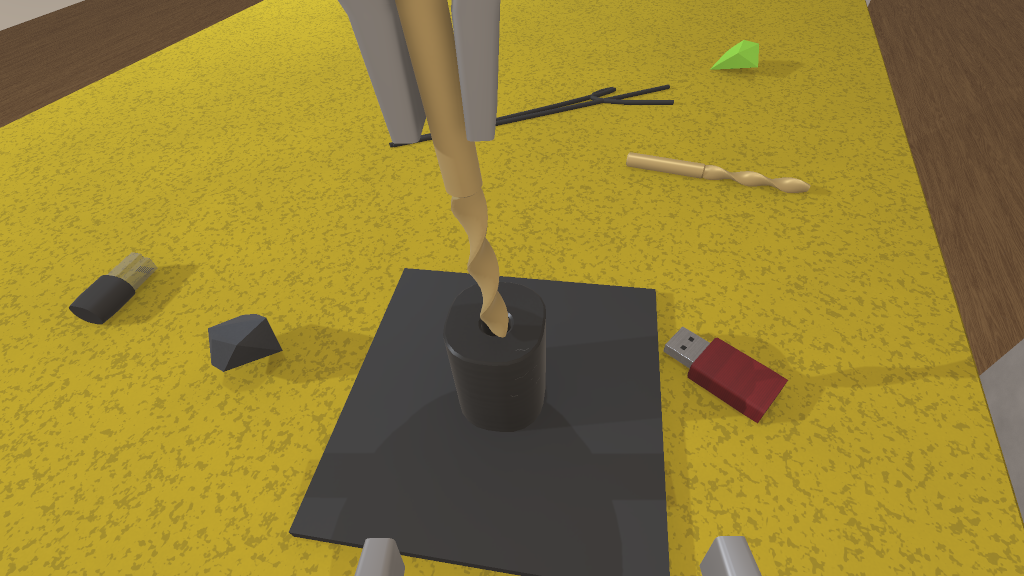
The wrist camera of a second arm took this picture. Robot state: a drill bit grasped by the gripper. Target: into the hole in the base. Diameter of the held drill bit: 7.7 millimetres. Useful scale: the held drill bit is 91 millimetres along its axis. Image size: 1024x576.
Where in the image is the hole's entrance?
(496, 322)
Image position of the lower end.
(496, 328)
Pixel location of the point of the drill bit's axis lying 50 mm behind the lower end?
(464, 188)
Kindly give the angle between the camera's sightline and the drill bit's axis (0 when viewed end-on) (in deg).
36°
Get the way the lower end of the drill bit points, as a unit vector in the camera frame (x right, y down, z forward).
[0.11, 0.64, 0.76]
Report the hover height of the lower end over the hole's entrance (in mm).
3.0 mm
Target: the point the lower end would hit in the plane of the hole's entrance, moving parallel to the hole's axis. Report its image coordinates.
(497, 334)
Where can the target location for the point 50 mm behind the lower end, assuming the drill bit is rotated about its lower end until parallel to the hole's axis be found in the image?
(480, 179)
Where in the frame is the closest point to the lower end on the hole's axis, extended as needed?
(495, 316)
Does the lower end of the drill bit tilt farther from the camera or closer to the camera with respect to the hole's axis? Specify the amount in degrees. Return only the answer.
farther, 3°
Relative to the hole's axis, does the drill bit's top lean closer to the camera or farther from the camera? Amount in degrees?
closer, 3°
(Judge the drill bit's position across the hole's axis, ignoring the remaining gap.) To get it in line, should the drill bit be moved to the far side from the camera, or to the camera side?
To the far side from the camera, 4.5 mm.
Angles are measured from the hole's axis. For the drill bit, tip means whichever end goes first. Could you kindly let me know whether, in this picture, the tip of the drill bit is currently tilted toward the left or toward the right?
The tip is tilted toward the right.
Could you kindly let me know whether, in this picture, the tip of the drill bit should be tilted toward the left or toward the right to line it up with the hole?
The tip should be tilted toward the left.
